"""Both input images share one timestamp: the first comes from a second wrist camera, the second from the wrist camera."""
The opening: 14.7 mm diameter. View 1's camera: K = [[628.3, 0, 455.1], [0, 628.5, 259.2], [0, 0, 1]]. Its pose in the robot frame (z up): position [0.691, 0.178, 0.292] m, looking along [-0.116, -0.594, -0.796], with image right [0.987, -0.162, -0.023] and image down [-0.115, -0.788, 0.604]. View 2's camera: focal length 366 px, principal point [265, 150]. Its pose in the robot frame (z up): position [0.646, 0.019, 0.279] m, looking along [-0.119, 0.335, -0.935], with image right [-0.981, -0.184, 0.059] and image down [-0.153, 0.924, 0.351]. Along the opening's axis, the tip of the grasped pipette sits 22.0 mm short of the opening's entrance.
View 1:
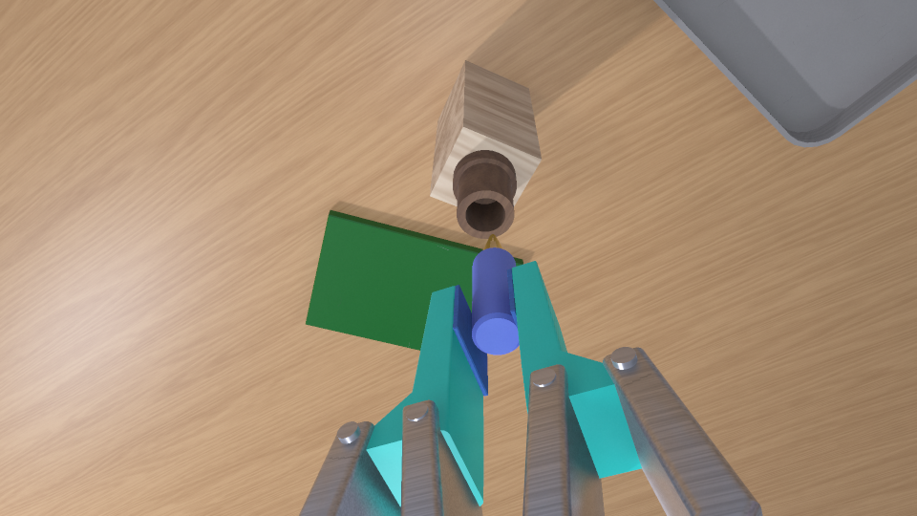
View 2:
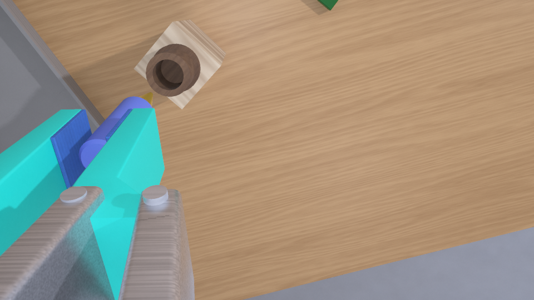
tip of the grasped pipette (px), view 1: [492, 237]
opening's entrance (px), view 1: [485, 215]
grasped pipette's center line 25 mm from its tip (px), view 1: [494, 274]
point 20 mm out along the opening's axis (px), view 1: [486, 247]
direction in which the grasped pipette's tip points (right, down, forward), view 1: [0.03, -0.48, 0.88]
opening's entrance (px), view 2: [168, 75]
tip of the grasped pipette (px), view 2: [150, 94]
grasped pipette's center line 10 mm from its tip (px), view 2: [144, 102]
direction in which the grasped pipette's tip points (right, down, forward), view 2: [-0.01, -0.48, 0.88]
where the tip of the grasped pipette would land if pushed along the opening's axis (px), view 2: [161, 85]
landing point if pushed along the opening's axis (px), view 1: [491, 201]
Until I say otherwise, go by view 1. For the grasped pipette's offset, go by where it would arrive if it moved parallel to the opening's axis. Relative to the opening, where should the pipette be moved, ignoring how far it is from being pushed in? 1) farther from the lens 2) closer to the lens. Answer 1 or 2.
1
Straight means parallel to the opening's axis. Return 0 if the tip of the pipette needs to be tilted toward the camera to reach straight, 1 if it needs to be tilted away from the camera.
0
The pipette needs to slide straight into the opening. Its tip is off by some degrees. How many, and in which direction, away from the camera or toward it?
8.6 degrees, away from the camera.
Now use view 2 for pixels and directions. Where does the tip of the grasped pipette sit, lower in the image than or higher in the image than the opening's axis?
lower
